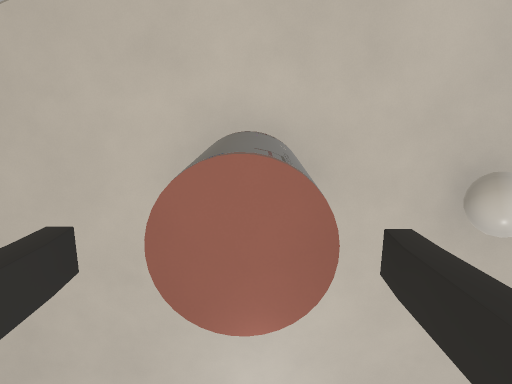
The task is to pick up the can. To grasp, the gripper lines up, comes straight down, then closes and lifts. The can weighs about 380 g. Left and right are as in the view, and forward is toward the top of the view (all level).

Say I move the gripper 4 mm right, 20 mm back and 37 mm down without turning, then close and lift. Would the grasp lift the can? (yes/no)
yes

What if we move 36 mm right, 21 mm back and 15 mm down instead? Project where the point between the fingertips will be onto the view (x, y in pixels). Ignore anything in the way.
(320, 283)

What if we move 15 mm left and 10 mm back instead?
(188, 277)
